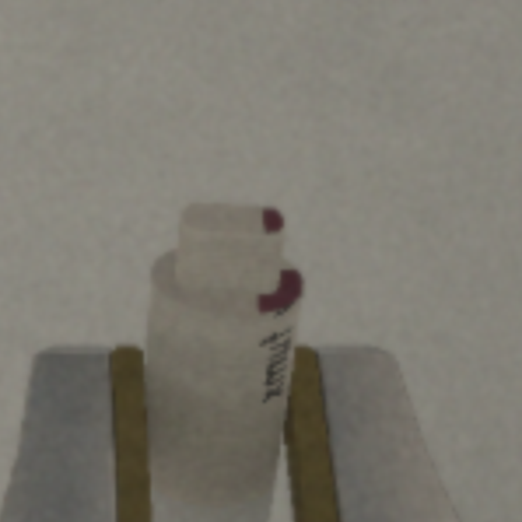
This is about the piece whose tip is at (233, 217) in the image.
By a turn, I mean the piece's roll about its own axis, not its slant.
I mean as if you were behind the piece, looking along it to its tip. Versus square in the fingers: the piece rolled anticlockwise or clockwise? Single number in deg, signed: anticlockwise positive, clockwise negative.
4

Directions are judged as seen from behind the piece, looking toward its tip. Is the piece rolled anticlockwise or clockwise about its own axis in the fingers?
anticlockwise
